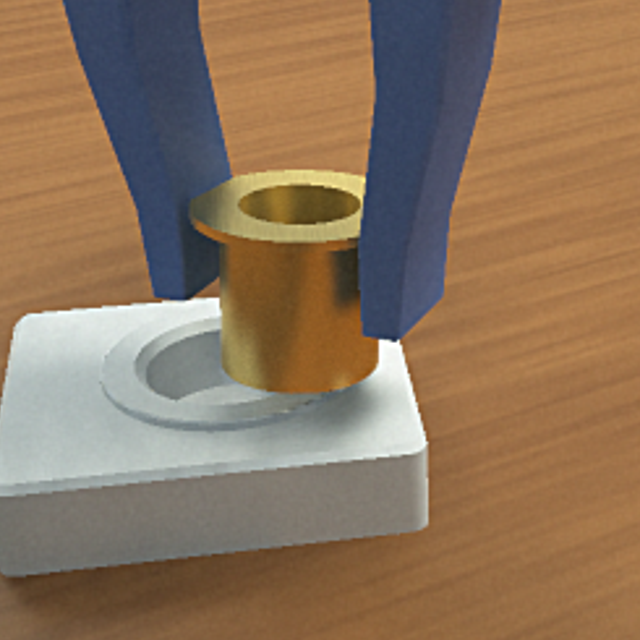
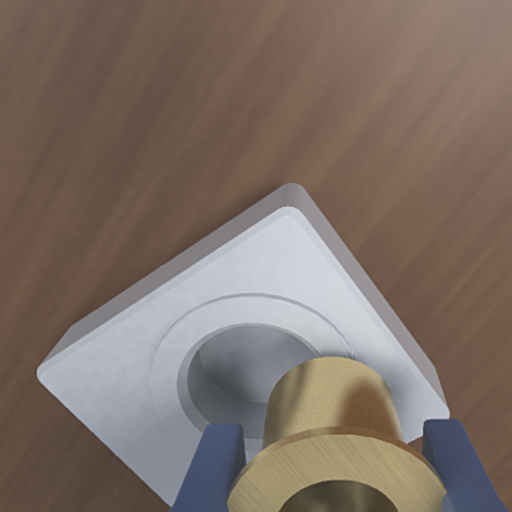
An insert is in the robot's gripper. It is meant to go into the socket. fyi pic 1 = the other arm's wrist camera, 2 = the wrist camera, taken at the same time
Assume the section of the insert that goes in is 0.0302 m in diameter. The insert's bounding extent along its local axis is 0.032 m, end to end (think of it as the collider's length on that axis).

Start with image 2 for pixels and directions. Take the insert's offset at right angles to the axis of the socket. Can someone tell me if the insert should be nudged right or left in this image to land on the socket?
It should be nudged left.
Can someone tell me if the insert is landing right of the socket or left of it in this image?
It's landing right of it.
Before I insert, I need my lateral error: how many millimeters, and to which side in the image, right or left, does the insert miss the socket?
18.3 mm, right
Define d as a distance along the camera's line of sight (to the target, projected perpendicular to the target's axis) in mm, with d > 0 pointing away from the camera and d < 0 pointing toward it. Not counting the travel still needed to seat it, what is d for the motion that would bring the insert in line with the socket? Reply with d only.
-1.6
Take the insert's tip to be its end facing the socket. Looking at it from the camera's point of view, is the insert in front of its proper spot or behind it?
behind
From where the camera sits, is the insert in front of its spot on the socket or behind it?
behind
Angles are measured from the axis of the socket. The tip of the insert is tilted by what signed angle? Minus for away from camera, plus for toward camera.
-5°
